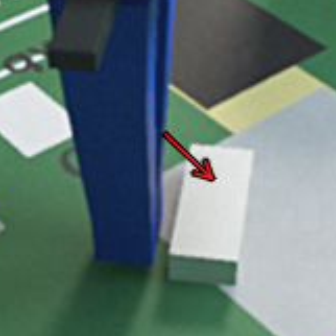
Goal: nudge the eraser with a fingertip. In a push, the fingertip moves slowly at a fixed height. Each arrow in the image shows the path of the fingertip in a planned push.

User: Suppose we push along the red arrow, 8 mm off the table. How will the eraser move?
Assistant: It slides, and turns clockwise by about 35° (seen from above).
